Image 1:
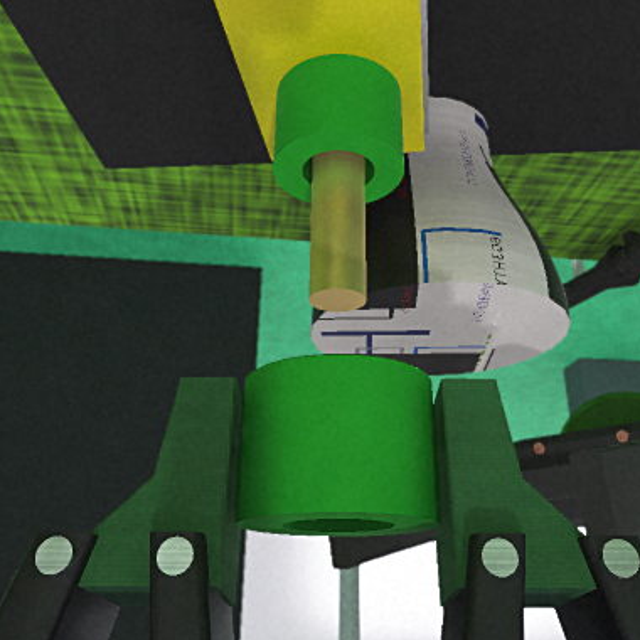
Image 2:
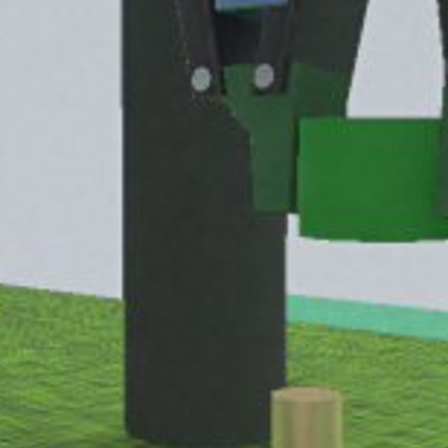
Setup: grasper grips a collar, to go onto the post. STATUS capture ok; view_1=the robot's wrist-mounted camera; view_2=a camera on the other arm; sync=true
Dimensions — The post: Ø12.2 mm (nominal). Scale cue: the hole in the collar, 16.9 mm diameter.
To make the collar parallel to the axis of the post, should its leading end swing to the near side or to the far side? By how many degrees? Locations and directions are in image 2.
0 degrees
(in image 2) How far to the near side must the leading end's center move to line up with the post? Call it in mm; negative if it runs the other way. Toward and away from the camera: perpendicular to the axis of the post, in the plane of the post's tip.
20.7
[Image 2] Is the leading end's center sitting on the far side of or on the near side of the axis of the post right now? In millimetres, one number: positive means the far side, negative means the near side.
20.7
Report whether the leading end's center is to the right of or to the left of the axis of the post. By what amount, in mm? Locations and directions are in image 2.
13.1 mm right
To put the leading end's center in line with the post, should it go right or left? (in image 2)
left
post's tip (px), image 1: (337, 300)
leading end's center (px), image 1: (338, 384)
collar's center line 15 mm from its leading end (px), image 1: (338, 478)
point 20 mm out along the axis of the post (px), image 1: (337, 392)
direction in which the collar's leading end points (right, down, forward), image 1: [0.00, -0.90, 0.44]
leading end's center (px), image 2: (380, 236)
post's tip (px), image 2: (306, 394)
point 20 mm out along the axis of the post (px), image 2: (306, 279)
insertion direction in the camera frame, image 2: [0.01, 1.00, 0.08]
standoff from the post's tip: 26.0 mm
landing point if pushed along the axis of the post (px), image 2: (379, 372)
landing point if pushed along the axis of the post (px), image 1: (339, 245)
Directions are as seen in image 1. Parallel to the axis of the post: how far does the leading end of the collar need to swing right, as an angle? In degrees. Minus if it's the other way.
0
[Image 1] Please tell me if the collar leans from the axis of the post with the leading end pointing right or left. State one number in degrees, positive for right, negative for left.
0
